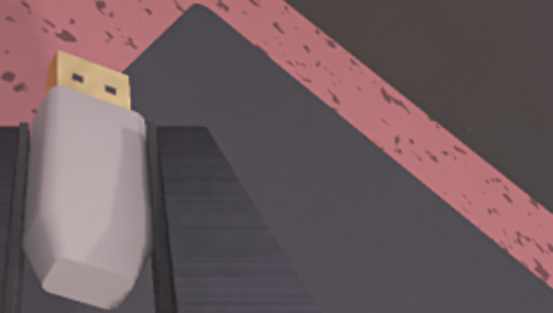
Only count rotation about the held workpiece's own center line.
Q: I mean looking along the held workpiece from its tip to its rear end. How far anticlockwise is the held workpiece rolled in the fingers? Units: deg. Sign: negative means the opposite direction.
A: 24

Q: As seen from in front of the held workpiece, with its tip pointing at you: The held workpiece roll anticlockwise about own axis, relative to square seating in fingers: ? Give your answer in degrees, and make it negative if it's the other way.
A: 24

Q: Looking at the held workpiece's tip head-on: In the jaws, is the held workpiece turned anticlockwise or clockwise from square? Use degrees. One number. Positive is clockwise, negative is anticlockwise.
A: -24
